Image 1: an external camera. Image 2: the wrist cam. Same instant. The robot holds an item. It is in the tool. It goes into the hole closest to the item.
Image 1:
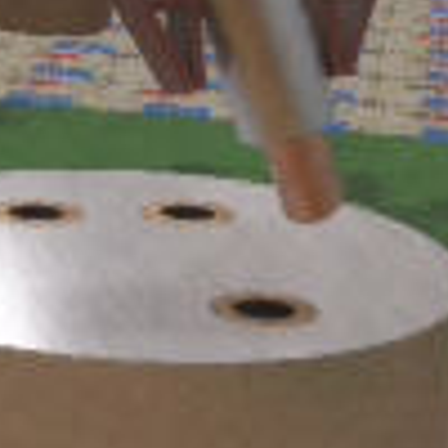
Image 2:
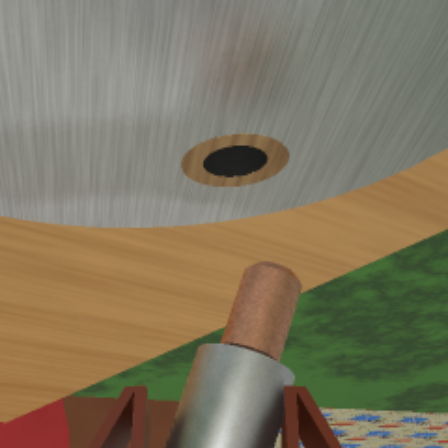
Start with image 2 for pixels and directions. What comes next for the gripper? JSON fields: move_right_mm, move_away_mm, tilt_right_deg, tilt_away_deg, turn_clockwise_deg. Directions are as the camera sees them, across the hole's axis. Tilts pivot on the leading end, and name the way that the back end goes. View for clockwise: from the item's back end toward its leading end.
{"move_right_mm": -3.9, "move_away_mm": -5.4, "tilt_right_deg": 22, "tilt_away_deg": 1, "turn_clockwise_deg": 0}
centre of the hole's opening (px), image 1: (264, 309)
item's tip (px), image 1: (316, 214)
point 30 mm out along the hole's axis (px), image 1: (280, 95)
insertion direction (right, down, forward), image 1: [-0.06, 0.97, 0.22]
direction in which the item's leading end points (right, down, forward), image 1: [0.29, 0.89, 0.34]
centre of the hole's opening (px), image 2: (235, 161)
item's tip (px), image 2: (275, 271)
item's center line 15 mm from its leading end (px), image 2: (243, 371)
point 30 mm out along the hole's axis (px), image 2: (256, 368)
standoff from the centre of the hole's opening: 14.8 mm
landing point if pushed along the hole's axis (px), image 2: (264, 176)
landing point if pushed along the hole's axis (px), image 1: (308, 319)
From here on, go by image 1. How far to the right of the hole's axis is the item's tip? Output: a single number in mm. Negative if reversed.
6.0
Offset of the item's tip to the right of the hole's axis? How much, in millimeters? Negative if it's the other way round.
6.0
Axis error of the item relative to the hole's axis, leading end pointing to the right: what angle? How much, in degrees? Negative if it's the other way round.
20
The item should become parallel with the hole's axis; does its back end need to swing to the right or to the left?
right
